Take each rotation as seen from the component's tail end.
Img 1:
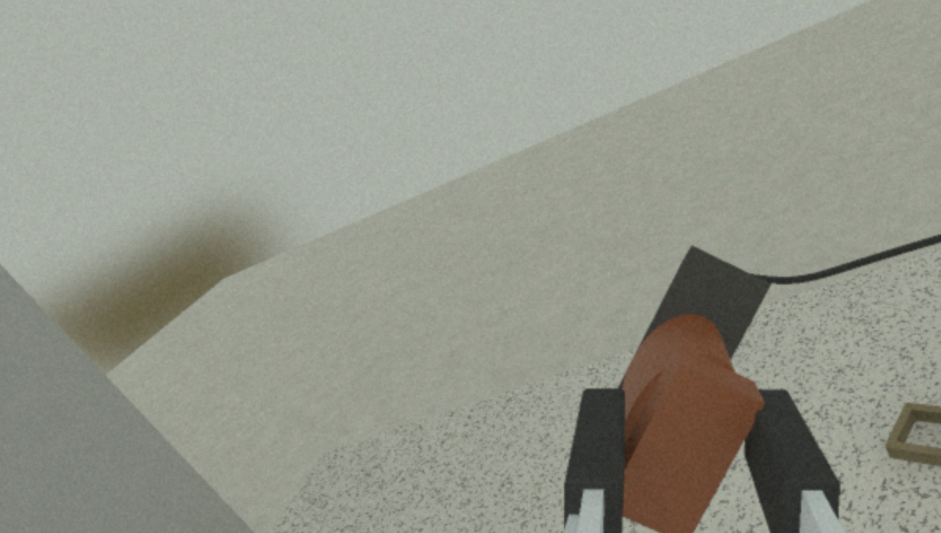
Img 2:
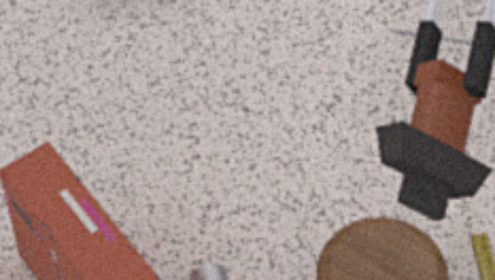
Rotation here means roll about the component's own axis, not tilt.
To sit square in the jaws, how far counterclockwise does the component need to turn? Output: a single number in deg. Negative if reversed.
25.5
